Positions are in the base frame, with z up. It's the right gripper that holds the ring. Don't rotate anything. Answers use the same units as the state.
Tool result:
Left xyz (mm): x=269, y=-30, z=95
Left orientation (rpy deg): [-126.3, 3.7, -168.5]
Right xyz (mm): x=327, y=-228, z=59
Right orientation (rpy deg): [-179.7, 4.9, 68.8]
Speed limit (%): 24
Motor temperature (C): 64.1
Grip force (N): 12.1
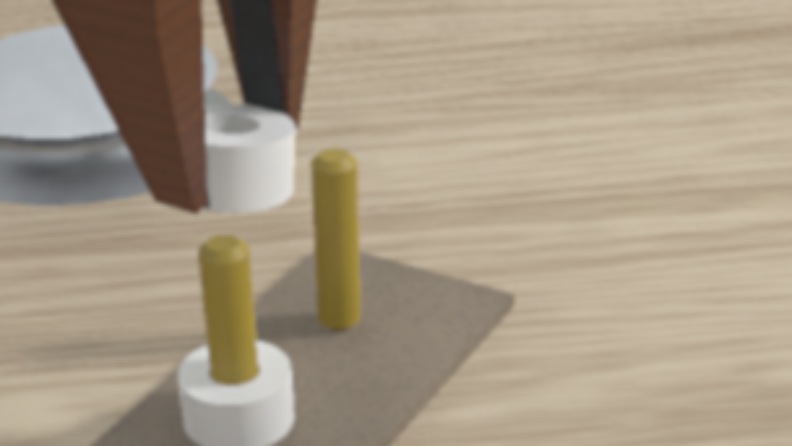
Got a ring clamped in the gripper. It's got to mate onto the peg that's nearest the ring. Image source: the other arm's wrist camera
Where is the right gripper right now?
x=327, y=-228, z=59
